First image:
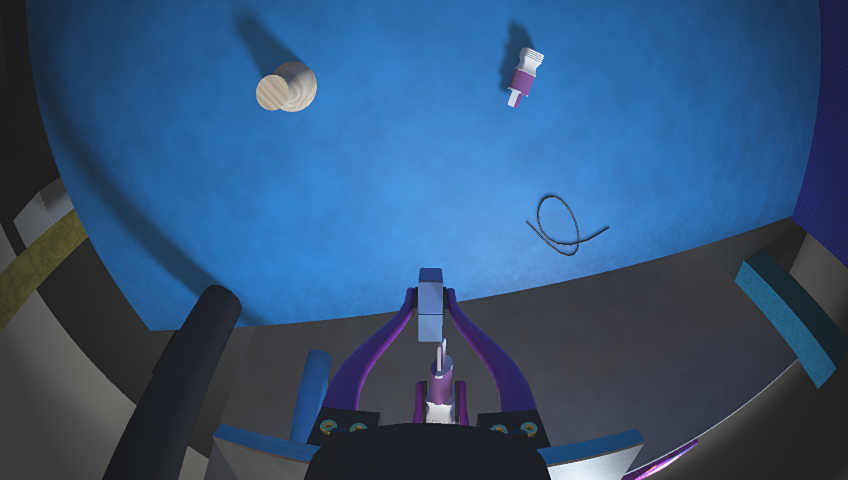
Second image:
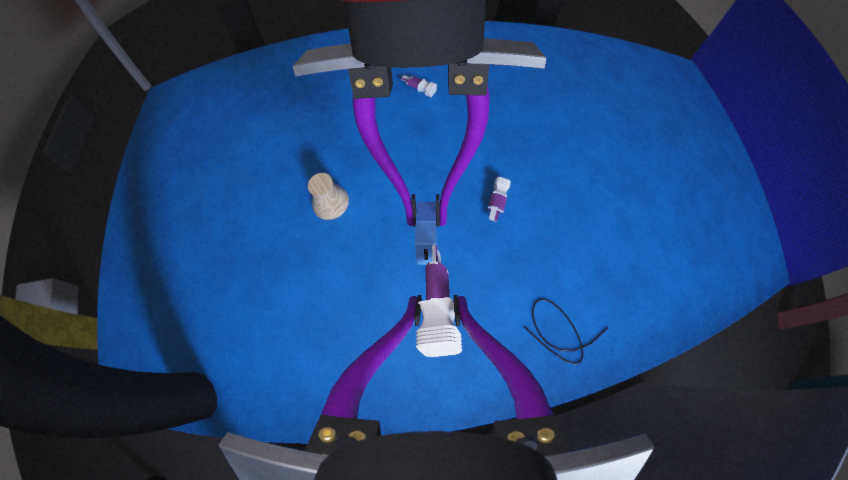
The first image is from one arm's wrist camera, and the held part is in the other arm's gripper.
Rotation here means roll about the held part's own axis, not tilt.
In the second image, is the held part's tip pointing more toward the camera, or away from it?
Away

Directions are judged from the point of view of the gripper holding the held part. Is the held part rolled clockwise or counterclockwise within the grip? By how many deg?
Counterclockwise, 15°
